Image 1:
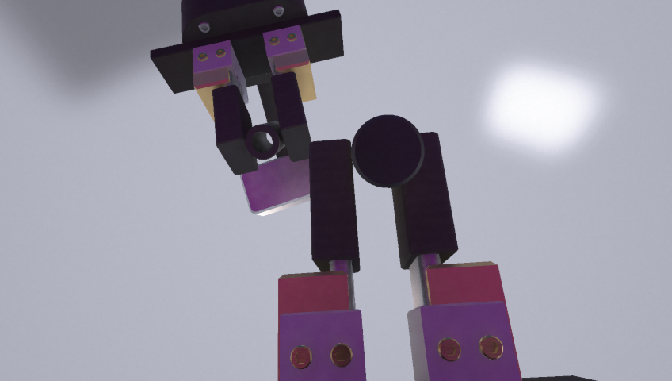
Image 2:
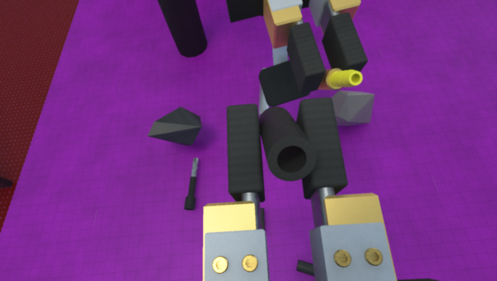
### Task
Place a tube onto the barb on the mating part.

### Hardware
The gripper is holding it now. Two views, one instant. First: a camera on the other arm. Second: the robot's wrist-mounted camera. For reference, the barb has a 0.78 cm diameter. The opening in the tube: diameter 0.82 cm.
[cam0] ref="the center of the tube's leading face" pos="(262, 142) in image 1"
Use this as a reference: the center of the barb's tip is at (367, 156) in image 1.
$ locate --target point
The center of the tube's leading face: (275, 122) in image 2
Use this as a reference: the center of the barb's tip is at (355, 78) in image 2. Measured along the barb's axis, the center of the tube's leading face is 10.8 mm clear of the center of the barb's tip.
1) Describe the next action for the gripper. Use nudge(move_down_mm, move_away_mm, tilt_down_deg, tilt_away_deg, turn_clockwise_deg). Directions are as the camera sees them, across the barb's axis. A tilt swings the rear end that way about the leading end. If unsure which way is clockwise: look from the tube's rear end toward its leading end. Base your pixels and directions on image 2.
nudge(-23.9, 32.9, -9, 0, 0)
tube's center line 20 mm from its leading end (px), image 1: (270, 138)
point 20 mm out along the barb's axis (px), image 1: (365, 157)
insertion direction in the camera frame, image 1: [-0.04, 0.08, -1.00]
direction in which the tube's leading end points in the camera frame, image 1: [0.02, 0.22, -0.98]
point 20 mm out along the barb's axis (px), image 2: (380, 76)
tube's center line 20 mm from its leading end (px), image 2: (283, 139)
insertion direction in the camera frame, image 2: [-0.05, -0.20, 0.98]
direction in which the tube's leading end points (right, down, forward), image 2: [-0.04, -0.34, 0.94]
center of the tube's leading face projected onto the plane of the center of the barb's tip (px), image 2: (271, 119)
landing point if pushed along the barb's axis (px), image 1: (254, 140)
